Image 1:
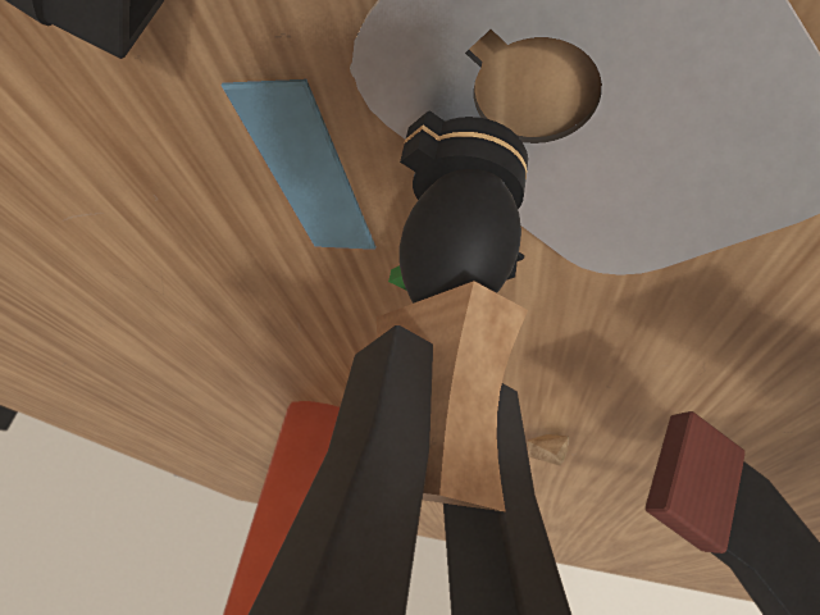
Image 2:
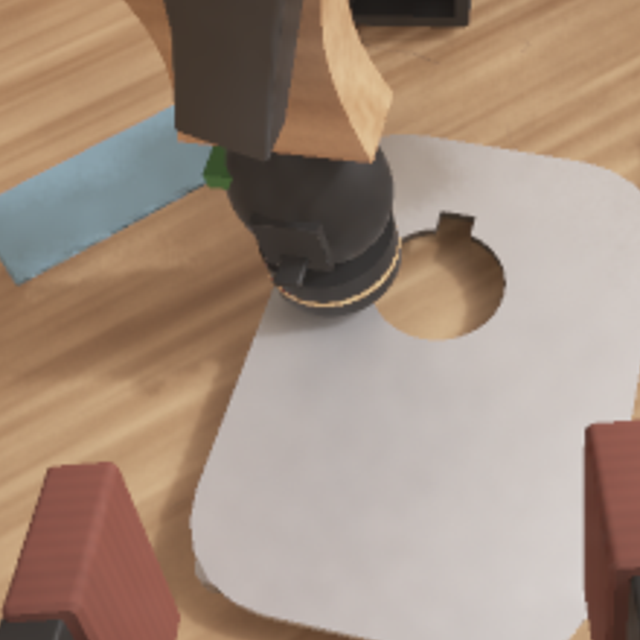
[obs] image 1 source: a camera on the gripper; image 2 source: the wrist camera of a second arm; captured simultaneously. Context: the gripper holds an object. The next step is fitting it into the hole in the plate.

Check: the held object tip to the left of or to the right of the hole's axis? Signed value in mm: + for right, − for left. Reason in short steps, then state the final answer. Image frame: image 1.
Tip at [473, 154], hole at [535, 95]
Gap along the axis ≈ 2.2 mm
Pushed straight in, it lands at [475, 146]
Its miss has a component of 51.5 px left
Scale that way ≈ 5.49 px/mm
Offset = 51.5 / 5.49 = 9.4 mm
Answer: -9.4

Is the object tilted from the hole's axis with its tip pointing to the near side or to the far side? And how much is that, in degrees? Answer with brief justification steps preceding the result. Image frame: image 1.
Tip at [473, 154]
30 mm back along its center line: [449, 293]
If it were straight, that would be at [449, 285]
The difference has a component of 8.5 px to the far side
At about 3.02 px/mm, that's 8.5 / 3.02 = 2.8 mm
Its tail end leans asin(2.8 / 30) = 5° that way, so its tip points to the near side
Answer: 5° to the near side

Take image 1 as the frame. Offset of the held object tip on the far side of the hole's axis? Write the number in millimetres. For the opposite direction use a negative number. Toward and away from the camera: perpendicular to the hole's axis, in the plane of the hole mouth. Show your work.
Image 1: tip at [473, 154], hole at [535, 95]
Image 2: tip at [337, 262], hole at [438, 282]
Let g be the gap along the axis, d the offset away from image 1's camera, and s the offset to the right in image 1
s ≈ -9.4 mm
In image 1 it looks 10.9 mm out along the axis: 0.62 g + 0.78 d + 0.06 s = 10.9
In image 2 it looks 4.0 mm out along the axis: 0.57 g - 0.33 d - 0.75 s = 4.0
Solving: g = 2.2 mm, d = 13.0 mm
Answer: 13.0

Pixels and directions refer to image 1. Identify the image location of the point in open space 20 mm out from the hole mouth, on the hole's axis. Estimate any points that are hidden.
[525, 183]

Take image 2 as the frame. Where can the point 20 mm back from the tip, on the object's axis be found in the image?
[309, 183]

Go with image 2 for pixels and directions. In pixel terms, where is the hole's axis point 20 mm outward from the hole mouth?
[433, 201]

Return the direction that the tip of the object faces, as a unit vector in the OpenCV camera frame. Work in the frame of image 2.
[0.10, 0.45, 0.89]

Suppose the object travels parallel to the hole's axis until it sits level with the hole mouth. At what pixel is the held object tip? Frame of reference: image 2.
[339, 270]
